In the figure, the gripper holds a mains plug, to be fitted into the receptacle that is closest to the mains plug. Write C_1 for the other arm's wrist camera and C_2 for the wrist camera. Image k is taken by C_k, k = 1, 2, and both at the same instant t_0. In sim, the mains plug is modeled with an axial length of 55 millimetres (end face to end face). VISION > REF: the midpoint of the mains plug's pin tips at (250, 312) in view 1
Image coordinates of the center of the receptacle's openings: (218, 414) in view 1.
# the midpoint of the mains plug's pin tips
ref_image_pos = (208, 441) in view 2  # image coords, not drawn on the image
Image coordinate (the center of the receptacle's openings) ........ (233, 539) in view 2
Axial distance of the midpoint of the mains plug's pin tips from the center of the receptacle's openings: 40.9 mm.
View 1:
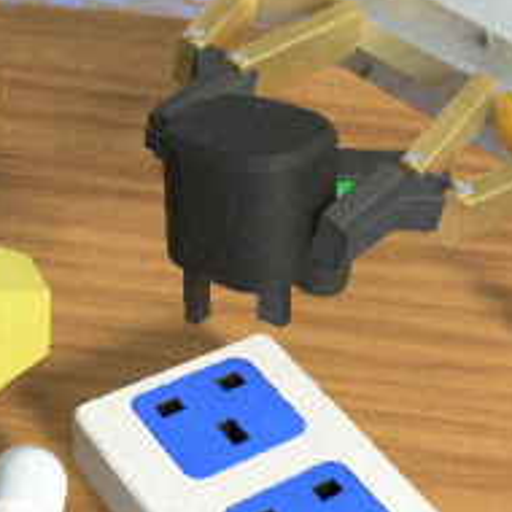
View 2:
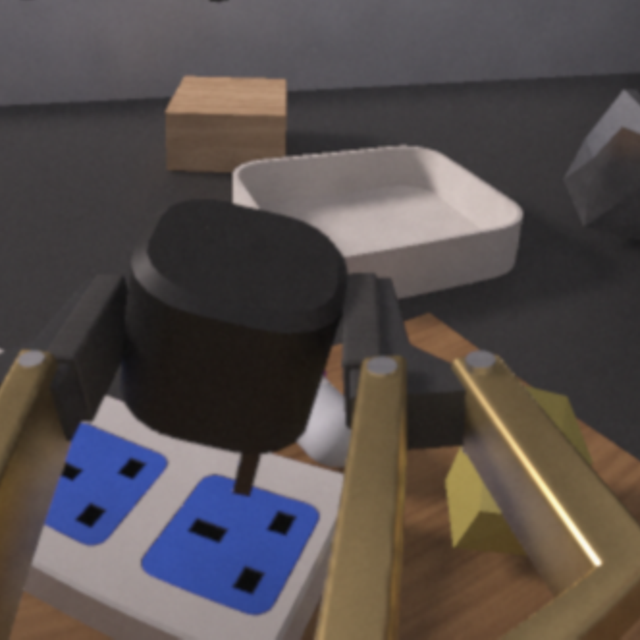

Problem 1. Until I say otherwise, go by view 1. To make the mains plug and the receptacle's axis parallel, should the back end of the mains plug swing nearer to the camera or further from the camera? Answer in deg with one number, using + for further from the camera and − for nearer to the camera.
-8.6

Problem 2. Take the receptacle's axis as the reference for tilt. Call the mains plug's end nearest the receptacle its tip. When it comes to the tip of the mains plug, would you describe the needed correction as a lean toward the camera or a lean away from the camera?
Away

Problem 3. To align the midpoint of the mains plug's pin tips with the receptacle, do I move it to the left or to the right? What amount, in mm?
left, 4.6 mm

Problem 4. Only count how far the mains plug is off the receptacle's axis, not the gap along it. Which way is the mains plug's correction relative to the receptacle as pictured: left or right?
Left

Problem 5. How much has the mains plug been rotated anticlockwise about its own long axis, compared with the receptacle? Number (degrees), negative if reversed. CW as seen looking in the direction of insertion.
18.1

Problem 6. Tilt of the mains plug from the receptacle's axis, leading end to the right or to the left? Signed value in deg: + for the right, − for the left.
7.4

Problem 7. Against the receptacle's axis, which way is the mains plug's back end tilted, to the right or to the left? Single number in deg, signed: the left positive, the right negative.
7.4
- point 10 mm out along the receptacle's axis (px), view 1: (222, 391)
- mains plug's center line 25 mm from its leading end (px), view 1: (250, 230)
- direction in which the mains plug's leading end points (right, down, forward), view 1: [0.05, 0.82, 0.56]
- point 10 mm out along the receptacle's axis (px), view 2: (231, 516)
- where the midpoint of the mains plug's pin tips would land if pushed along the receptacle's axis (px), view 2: (218, 546)
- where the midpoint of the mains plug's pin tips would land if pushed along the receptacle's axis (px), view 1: (234, 415)
